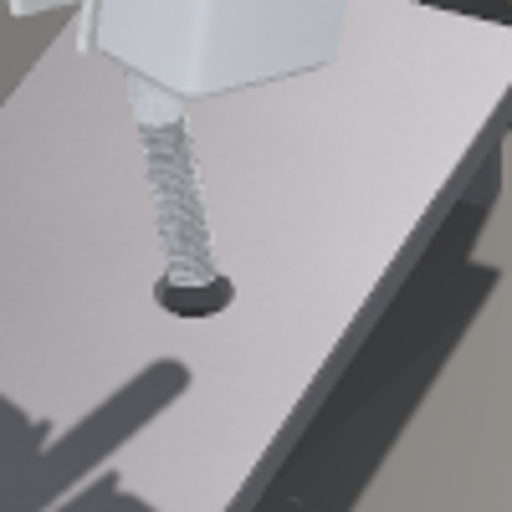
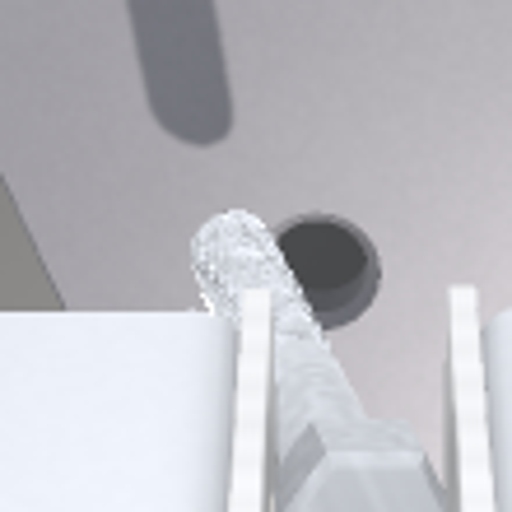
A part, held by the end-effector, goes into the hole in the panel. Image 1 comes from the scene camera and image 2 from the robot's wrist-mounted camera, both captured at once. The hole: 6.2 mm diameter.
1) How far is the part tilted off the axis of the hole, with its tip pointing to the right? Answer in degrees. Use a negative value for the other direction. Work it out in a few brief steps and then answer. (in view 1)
Tip at [194, 276]
10 mm back along its center line: [174, 182]
If it were straight, that would be at [194, 193]
The difference has a component of 19.8 px to the left
At about 10.65 px/mm, that's 19.8 / 10.65 = 1.9 mm
Its back end leans asin(1.9 / 10) = 11° that way, so its tip points to the right
So: 11

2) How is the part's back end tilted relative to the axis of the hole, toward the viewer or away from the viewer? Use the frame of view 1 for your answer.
Away

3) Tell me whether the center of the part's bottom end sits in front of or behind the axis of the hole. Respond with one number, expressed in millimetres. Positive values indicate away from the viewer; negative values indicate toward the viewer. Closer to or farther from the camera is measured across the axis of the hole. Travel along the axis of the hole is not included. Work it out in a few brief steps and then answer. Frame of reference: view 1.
View 1: tip at [194, 276], hole at [193, 292]
View 2: tip at [230, 249], hole at [317, 272]
Let g be the gap along the axis, d the offset away from view 1's camera, and s the offset to the right in view 1
s ≈ 0.0 mm
In view 1 it looks 1.5 mm out along the axis: 0.78 g + 0.63 d = 1.5
In view 2 it looks -5.2 mm across the axis (right is positive): 0.82 d - 0.58 s = -5.2
Solving: g = 7.0 mm, d = -6.3 mm
So: -6.3
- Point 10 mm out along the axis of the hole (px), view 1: [194, 210]
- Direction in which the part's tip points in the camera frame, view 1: [0.19, 0.89, 0.41]
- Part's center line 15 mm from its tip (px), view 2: [284, 362]
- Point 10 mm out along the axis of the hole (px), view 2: [306, 342]
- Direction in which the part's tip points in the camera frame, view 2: [-0.26, -0.24, 0.94]
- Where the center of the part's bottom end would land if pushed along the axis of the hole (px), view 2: [242, 205]
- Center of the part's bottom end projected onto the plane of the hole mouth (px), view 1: [193, 333]
